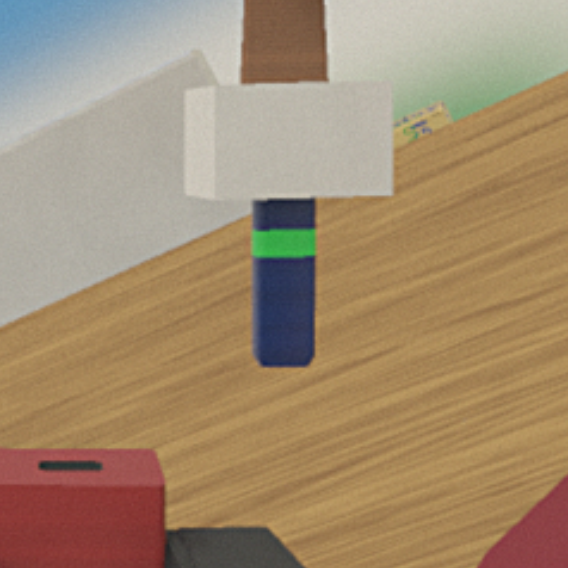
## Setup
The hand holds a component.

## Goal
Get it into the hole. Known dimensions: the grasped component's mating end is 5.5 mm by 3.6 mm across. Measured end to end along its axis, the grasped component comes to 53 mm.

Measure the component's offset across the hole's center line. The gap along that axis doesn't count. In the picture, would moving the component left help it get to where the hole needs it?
Yes
